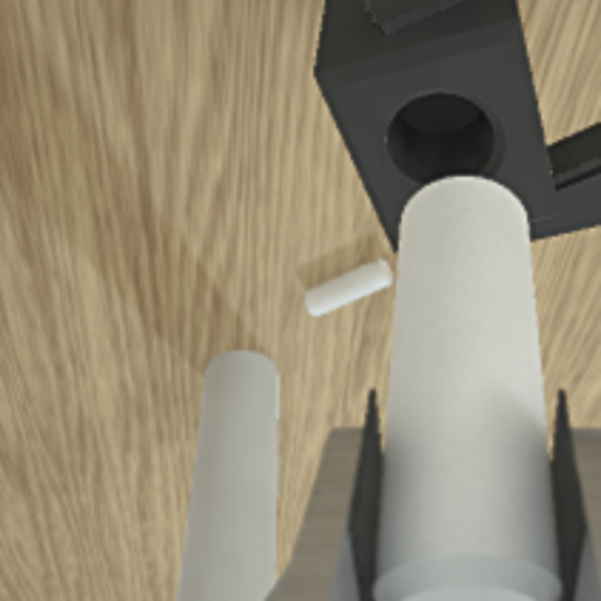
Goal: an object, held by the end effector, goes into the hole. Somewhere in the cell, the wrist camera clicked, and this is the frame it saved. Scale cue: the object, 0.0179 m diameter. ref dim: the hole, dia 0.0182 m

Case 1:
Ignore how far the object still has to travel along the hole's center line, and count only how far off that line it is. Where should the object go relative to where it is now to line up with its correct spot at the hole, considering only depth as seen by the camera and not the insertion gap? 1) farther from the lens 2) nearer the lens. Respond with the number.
1

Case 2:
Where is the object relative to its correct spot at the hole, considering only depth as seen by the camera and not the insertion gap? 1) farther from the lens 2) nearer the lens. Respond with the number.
2

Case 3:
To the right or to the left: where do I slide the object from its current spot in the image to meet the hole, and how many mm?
To the left, 3 mm

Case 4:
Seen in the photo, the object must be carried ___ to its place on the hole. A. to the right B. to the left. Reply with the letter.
B

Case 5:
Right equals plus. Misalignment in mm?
3 mm

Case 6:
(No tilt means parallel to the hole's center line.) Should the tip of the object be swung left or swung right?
It should be swung left.

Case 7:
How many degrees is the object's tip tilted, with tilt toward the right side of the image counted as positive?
2.1°
